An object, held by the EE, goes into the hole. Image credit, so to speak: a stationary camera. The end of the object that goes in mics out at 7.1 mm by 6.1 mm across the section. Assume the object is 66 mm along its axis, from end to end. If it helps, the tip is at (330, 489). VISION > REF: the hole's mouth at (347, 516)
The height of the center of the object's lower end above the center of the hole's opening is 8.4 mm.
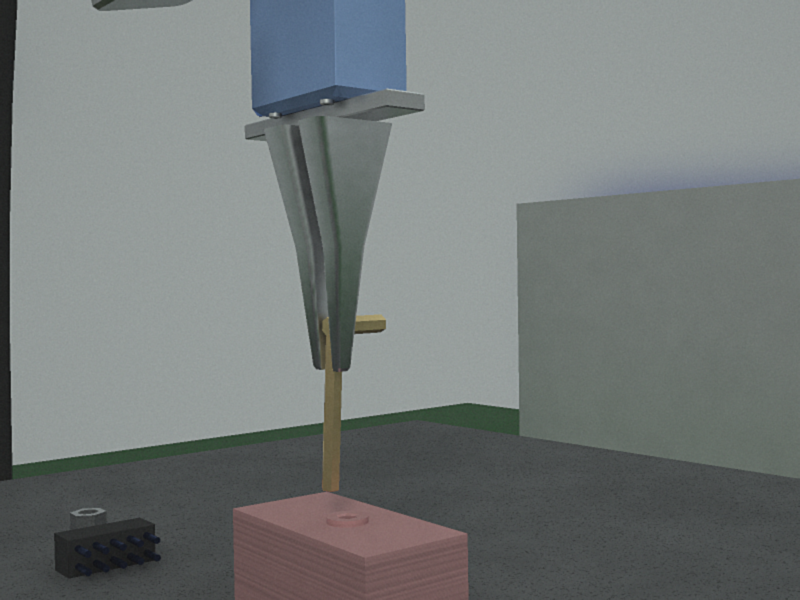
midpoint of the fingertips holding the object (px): (331, 370)
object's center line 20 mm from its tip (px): (331, 437)
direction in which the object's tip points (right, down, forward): [-0.03, 1.00, 0.09]
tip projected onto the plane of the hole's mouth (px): (330, 511)
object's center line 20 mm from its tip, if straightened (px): (329, 436)
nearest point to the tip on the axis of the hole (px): (347, 493)
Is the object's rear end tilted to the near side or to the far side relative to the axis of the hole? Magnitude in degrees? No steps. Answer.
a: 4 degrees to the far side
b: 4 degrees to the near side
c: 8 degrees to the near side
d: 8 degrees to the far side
b
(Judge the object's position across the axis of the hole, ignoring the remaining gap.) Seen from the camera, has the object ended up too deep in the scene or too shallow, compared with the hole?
Too deep
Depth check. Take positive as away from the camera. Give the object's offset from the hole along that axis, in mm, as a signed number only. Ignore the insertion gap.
+7.1
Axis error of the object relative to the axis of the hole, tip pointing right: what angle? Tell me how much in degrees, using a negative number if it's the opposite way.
-3
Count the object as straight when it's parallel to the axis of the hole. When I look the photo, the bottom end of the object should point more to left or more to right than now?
right
